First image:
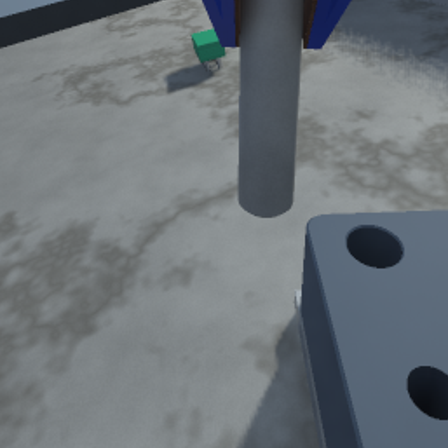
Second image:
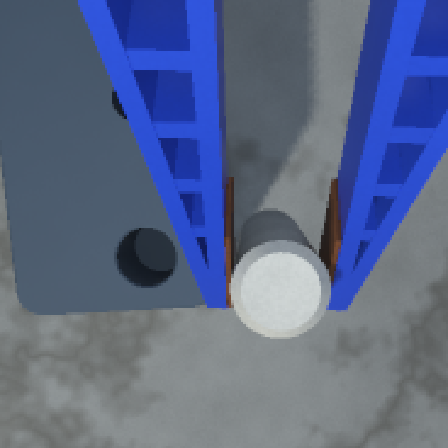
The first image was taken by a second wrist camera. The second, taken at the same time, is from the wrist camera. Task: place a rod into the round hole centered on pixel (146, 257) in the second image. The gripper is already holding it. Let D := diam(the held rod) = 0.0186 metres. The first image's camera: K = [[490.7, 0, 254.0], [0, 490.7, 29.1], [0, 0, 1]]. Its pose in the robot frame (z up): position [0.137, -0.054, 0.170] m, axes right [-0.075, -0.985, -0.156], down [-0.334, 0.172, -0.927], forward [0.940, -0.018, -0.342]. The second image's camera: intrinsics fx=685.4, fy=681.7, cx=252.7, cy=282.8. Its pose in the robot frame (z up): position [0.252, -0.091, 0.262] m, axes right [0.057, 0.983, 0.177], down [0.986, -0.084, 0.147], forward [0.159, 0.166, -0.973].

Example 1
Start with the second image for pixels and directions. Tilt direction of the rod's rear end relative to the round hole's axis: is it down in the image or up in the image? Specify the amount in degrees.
Down, 1 degree
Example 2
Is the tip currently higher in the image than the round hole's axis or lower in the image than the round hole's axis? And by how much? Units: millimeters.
Higher, 8.6 mm
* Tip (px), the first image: [265, 203]
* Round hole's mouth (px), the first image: [374, 245]
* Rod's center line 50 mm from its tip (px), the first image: [270, 65]
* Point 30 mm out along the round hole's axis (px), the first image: [383, 177]
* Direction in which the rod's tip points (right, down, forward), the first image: [-0.02, 0.95, 0.32]
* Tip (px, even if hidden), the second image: [270, 239]
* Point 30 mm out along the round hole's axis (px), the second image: [131, 269]
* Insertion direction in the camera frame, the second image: [0.00, -0.16, 0.99]
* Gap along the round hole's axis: 25.5 mm
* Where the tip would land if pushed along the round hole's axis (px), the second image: [268, 232]
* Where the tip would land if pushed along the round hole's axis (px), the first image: [263, 262]
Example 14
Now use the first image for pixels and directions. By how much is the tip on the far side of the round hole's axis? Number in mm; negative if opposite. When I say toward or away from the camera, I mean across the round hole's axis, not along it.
-16.8
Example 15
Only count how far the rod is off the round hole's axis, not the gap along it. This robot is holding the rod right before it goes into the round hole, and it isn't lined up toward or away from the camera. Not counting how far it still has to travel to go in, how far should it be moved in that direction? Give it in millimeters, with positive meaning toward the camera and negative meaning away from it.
-16.8 mm
